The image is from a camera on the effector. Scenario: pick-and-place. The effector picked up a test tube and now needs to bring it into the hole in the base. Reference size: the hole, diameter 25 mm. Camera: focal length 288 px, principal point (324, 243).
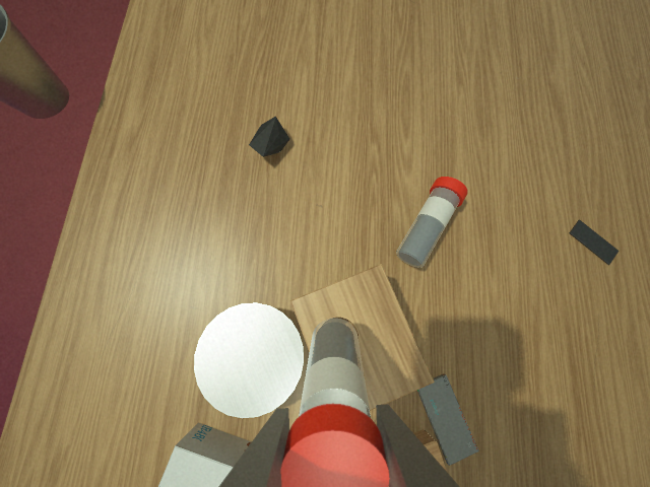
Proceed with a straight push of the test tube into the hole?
Not yet. Tilt the test tube's rear end 21 degrees toward the top of the picture, pivoting on its leading end. Move the test tube 2.8 mm to the right and 3.1 mm toward the bottom of the picture. Then slide it straight in.
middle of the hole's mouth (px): (338, 337)
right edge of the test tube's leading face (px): (355, 339)
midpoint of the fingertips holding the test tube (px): (332, 422)
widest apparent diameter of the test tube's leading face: 41 px
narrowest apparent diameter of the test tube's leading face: 38 px
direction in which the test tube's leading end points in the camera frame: [0.04, -0.16, 0.99]
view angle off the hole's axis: 7 degrees
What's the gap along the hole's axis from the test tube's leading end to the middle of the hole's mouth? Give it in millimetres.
Unclear when looking along the axis: about 27 to 47 mm. A look from the side would help.
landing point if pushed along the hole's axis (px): (333, 332)
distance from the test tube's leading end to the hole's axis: 4.2 mm
